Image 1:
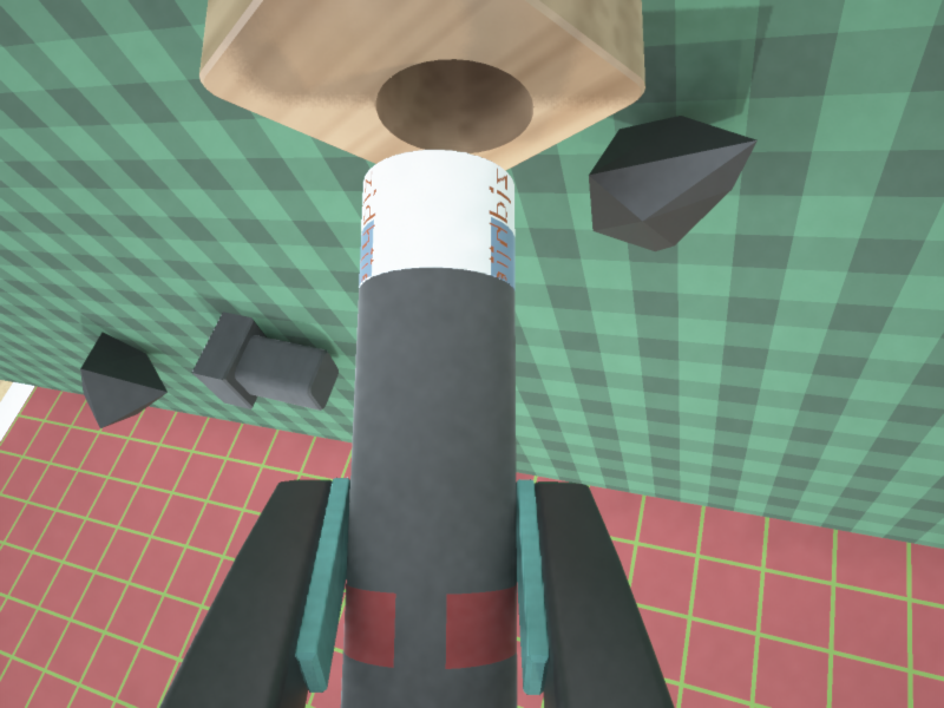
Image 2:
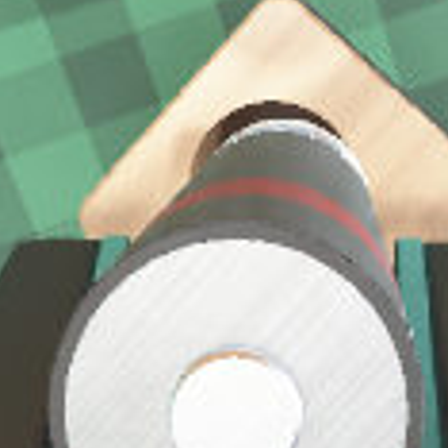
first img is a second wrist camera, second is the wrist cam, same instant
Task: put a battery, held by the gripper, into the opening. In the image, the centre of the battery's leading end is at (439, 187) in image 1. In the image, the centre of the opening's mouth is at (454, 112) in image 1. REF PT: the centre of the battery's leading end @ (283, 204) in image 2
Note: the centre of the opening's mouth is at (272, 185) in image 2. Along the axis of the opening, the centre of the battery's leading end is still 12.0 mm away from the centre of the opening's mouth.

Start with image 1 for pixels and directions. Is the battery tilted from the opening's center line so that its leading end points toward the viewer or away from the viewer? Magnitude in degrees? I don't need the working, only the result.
toward, 1°
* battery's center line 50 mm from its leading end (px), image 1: (432, 557)
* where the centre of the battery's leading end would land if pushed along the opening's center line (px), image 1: (441, 110)
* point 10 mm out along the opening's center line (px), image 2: (269, 198)
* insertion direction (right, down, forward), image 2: [0.00, -0.04, 1.00]
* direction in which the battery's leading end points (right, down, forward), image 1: [0.01, -0.98, 0.20]
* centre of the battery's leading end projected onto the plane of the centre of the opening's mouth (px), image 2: (286, 188)
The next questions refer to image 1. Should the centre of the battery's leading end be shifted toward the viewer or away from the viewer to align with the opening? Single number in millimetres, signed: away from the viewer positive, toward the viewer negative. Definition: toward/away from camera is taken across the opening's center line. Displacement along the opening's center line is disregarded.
0.3
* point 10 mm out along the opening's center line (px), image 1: (453, 175)
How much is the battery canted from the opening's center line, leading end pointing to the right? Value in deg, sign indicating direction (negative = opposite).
-1
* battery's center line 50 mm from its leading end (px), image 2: (258, 314)
